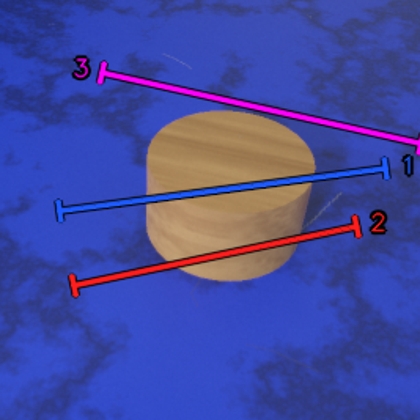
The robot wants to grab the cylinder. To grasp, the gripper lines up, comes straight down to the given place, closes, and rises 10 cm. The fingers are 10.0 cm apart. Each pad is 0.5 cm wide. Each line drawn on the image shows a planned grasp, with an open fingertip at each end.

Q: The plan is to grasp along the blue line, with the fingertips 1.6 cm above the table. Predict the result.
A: It's held firmly, and lifts cleanly.
